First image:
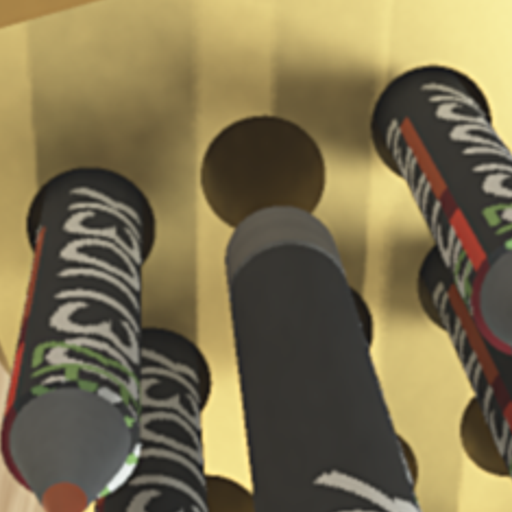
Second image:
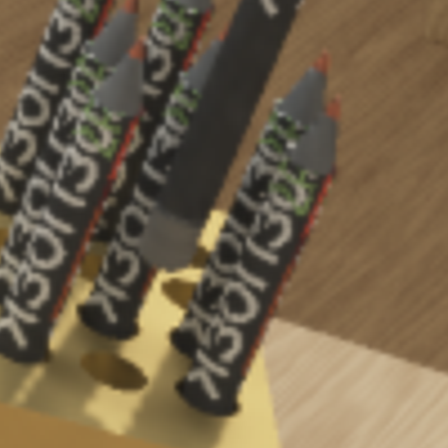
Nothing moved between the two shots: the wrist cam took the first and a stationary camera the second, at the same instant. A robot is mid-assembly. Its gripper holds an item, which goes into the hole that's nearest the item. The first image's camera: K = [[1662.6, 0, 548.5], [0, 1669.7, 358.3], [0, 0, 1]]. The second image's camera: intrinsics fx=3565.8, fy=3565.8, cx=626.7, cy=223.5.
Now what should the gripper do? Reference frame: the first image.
It's lined up and straight, so push it straight in.
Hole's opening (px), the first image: [263, 176]
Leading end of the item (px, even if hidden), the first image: [280, 255]
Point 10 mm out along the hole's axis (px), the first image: [271, 212]
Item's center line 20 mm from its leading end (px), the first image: [303, 360]
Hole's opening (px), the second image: [114, 371]
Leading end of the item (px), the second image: [160, 260]
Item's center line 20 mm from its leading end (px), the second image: [209, 145]
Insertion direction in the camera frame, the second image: [-0.40, 0.83, 0.38]
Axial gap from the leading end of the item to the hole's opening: 19.5 mm
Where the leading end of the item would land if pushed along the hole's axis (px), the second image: [114, 370]
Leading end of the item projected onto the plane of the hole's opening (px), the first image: [264, 180]
